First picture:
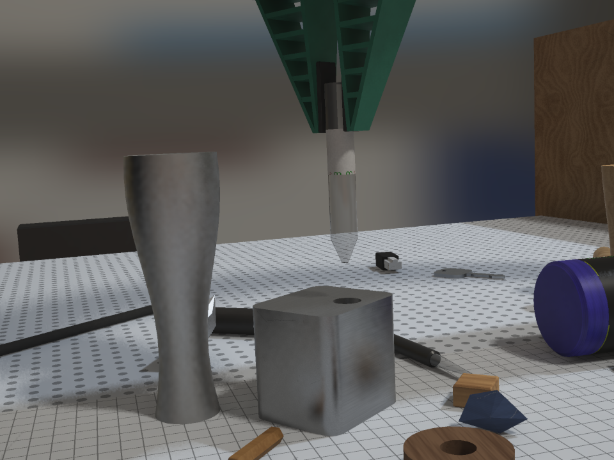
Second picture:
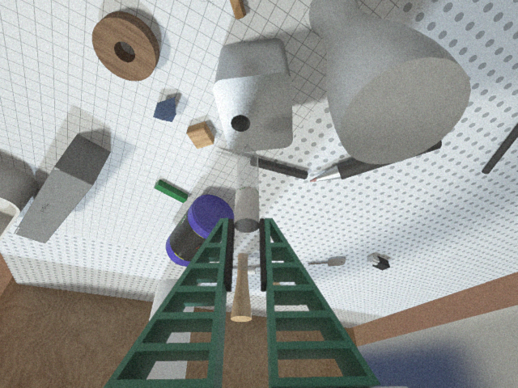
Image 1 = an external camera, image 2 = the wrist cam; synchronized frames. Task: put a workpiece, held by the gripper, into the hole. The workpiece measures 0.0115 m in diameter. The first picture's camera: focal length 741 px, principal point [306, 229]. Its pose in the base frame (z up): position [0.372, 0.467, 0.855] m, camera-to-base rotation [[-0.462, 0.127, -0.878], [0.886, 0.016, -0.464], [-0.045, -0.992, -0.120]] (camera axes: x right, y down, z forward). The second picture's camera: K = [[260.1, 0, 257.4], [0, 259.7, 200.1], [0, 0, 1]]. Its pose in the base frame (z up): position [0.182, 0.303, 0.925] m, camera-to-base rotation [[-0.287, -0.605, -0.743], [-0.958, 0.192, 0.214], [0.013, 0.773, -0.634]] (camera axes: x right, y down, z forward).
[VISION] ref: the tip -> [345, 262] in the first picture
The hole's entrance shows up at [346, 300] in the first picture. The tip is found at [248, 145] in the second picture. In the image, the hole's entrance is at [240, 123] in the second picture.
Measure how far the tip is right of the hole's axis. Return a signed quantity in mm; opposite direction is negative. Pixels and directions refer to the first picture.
-0.1

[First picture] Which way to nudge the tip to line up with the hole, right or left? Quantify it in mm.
0.1 mm right

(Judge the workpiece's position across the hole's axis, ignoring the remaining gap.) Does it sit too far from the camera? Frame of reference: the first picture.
Yes.
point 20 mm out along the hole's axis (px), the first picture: [345, 253]
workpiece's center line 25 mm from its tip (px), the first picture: [342, 204]
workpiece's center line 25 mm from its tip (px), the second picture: [247, 176]
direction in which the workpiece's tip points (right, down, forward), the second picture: [-0.01, -0.77, 0.63]
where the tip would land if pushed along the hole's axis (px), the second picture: [248, 130]
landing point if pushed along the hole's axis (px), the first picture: [346, 297]
